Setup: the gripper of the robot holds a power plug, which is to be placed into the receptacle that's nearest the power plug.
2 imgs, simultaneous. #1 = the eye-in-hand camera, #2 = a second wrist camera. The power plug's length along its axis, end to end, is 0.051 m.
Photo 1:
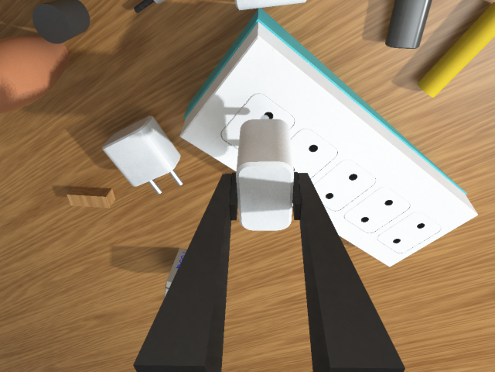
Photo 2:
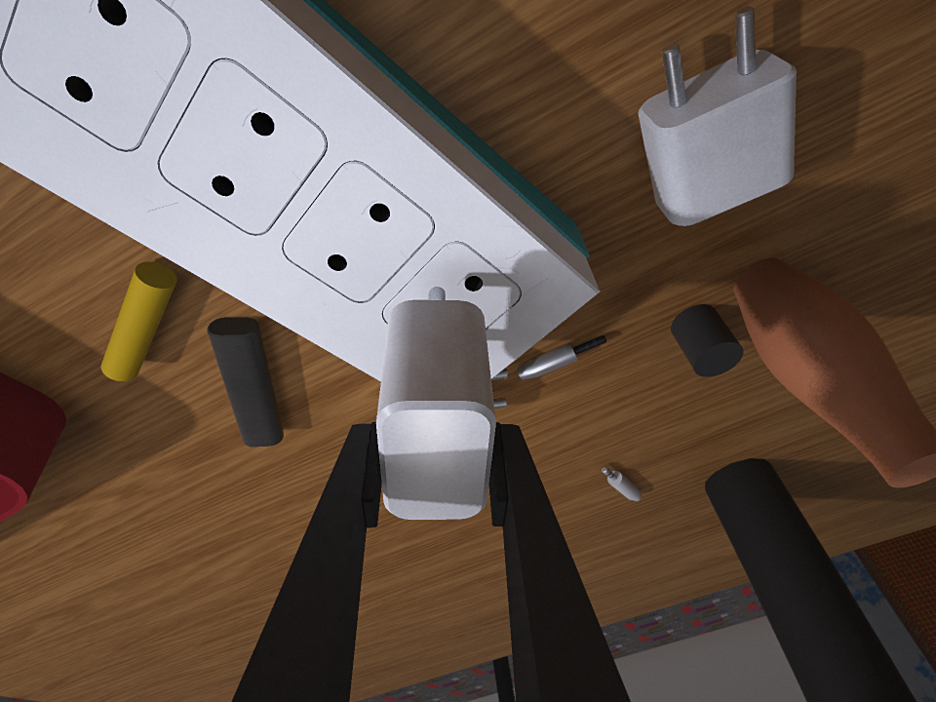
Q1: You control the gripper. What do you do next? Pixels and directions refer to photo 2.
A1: Twist the power plug 40° clockwise, as seen from its tail end. Shift the power plug 4.1 mm to the right. Then slide it straight in.
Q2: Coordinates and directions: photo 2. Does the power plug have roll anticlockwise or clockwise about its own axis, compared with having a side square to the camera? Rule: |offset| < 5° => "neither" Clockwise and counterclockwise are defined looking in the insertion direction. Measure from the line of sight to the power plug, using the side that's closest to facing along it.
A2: neither
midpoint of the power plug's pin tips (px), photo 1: (264, 134)
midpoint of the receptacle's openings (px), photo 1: (257, 128)
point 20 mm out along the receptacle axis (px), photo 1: (256, 150)
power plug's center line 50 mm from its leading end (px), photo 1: (265, 199)
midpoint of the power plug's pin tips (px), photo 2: (436, 321)
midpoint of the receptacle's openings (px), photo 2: (451, 304)
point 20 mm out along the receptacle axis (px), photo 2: (452, 349)
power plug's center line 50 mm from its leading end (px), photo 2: (435, 468)
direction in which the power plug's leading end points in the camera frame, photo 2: [-0.04, -0.64, 0.76]
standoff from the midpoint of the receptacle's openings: 7.0 mm
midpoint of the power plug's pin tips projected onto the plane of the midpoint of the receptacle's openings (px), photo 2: (436, 306)
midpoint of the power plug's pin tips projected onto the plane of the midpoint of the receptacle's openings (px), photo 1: (264, 127)
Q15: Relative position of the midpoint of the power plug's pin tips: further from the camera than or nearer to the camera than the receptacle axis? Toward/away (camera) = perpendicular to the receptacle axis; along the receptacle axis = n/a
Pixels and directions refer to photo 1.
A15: nearer
